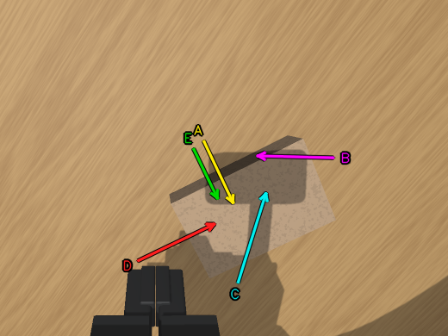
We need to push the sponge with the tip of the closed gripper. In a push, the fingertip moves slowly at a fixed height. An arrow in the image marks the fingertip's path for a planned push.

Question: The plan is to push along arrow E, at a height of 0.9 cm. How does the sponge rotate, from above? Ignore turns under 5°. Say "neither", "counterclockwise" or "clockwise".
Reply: counterclockwise
